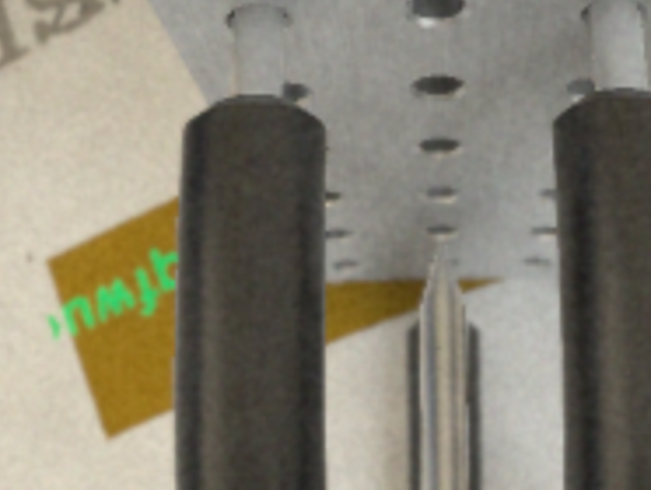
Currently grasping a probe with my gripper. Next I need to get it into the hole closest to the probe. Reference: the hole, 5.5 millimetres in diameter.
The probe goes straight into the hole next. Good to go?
Yes. It's lined up and straight, so slide it straight in.
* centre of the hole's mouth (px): (438, 88)
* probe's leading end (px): (441, 244)
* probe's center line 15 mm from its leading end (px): (443, 372)
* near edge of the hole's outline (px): (438, 77)
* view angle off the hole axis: 62°
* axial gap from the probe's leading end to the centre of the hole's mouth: 20 mm
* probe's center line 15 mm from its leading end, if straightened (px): (444, 372)
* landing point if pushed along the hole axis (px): (438, 89)
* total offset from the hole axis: 0 mm
